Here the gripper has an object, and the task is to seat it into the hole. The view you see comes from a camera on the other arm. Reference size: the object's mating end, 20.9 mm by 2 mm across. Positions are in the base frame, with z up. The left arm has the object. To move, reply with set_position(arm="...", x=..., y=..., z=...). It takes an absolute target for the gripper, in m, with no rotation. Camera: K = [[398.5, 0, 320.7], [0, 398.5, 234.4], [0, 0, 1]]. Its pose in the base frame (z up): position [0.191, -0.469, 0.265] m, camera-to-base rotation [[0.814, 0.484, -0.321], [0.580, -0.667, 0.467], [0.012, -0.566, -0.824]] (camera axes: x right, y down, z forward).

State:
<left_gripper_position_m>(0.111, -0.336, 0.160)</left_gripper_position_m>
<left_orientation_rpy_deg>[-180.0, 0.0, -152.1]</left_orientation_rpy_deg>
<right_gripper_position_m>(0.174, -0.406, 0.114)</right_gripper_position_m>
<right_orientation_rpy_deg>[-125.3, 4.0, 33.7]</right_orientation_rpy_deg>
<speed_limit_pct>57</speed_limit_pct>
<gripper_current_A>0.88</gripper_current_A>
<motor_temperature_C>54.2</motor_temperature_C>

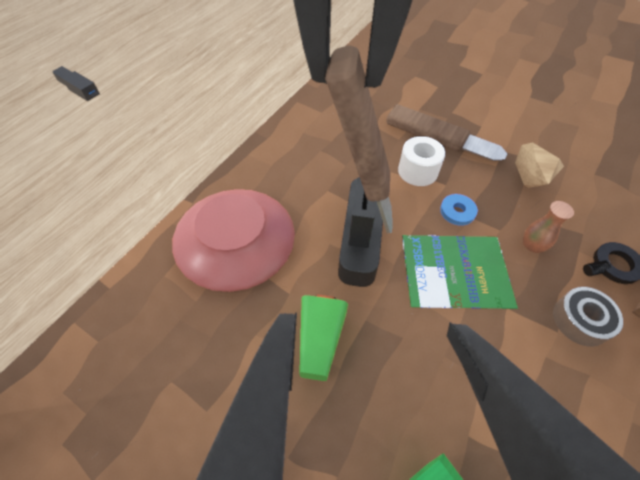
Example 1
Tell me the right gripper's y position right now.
-0.406
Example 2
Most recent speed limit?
57%
